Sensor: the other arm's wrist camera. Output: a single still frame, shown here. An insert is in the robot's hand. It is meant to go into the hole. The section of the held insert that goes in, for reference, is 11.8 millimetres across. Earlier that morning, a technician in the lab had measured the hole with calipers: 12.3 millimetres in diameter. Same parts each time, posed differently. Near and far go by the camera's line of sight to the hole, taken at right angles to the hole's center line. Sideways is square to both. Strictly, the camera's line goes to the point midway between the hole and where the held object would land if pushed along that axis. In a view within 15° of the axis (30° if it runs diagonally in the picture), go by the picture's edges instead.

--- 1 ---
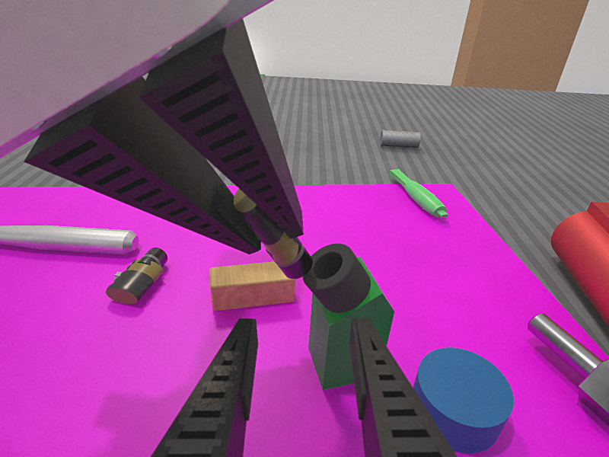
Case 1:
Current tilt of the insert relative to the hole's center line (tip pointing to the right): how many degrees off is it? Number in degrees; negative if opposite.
-3

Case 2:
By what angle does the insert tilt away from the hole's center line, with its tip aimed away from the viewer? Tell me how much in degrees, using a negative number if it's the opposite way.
0

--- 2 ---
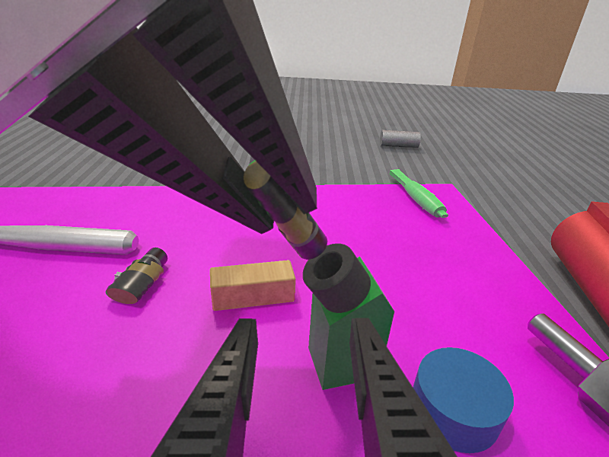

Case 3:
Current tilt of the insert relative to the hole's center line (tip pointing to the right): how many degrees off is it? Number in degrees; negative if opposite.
0

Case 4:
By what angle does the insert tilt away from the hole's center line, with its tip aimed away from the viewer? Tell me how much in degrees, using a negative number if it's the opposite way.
0

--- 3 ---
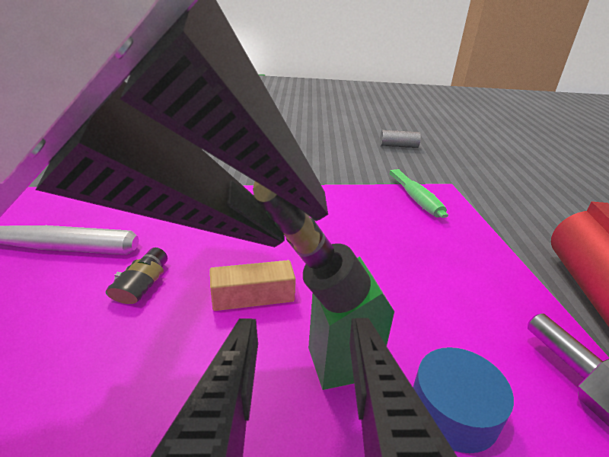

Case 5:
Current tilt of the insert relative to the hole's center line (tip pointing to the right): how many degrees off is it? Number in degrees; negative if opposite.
0

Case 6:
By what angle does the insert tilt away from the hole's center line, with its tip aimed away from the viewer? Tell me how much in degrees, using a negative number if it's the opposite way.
0

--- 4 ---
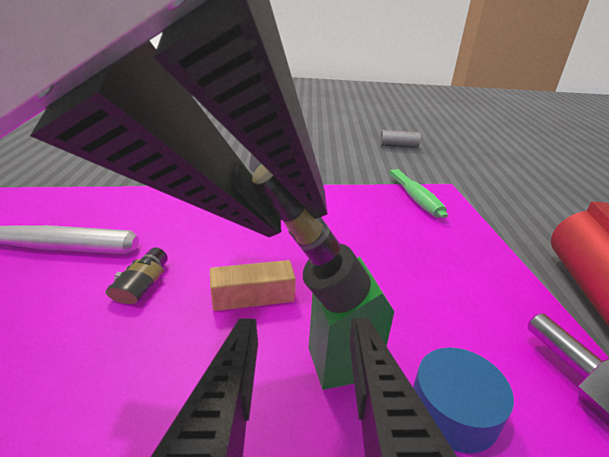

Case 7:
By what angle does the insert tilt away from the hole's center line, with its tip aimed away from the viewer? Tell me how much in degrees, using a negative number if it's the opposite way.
-10

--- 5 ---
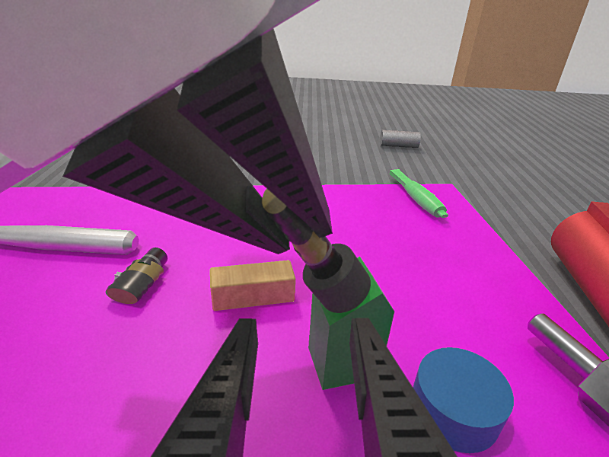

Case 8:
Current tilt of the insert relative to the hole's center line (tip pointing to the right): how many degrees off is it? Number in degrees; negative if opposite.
0

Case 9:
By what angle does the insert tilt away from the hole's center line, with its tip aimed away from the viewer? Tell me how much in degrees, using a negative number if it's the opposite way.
0

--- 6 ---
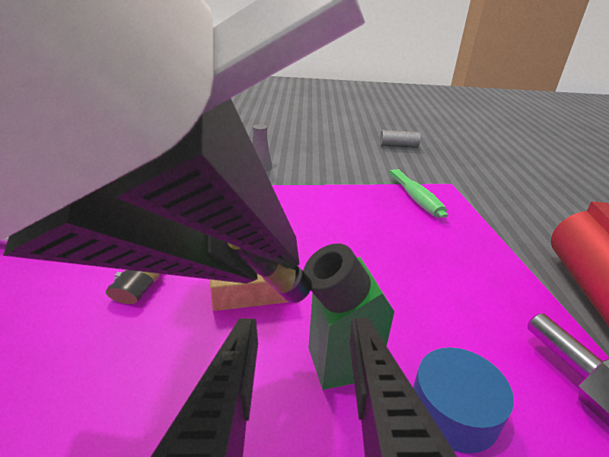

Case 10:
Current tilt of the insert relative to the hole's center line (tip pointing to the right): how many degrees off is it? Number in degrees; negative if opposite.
3

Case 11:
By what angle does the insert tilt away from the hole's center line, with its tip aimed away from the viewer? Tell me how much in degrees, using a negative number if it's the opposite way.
2

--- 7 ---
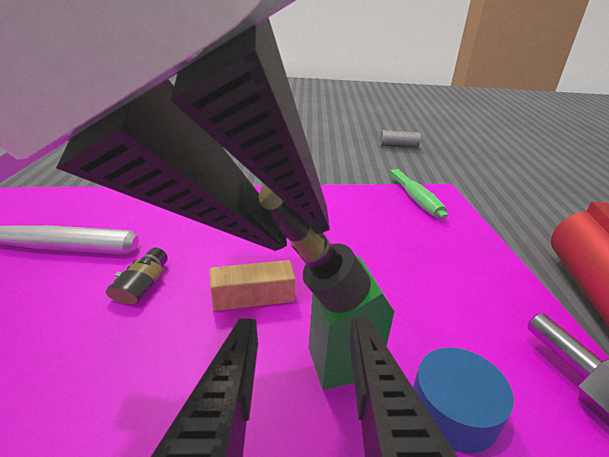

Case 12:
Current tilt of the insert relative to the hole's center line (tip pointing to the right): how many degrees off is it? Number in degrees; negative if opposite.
0

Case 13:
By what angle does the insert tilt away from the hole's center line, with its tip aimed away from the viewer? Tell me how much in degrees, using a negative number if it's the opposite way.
0
